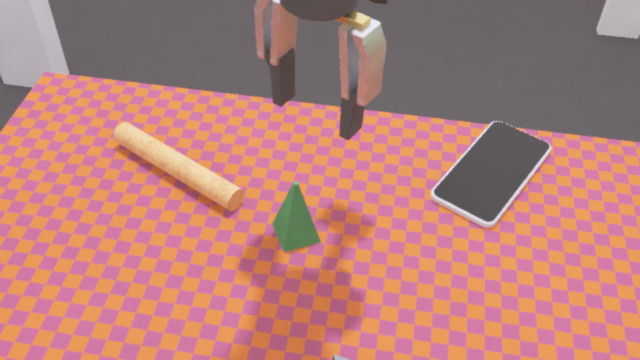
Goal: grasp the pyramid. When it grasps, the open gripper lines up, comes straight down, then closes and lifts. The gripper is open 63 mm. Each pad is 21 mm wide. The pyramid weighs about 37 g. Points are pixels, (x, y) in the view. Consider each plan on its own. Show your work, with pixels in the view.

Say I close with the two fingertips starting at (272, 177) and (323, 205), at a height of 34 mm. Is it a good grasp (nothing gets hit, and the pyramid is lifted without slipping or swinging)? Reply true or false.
Way in: clear.
The fingers overlap it by 14 mm from their tips.
They only catch its edge, so the first finger pushes it aside.
Answer: false

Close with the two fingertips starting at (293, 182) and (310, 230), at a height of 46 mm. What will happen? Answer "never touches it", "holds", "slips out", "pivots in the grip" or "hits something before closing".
Way in: clear.
The fingers overlap it by 26 mm from their tips.
Width at the pads: 17 mm
Once gripped, the pads press on it about 15° from head-on.
Weight: about 37 g
Center of mass: (296, 219), 1 mm horizontally from the middle of where it's gripped
The pads can hold that.
Answer: holds

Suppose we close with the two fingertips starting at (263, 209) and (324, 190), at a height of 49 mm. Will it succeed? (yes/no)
Way in: clear.
The fingers overlap it by 23 mm from their tips.
Width at the pads: 15 mm
Once gripped, the pads press on it about 15° from head-on.
Weight: about 37 g
Center of mass: (296, 219), 0 mm horizontally from the middle of where it's gripped
The pads can hold that.
Answer: yes
